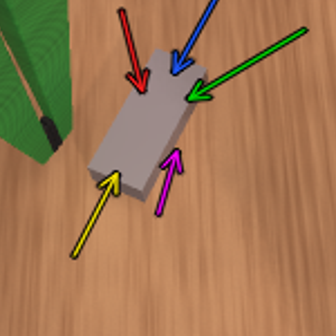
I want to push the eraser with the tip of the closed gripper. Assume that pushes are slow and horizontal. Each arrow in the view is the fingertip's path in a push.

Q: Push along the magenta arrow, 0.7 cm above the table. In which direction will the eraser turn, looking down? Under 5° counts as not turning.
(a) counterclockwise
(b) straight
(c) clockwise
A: b
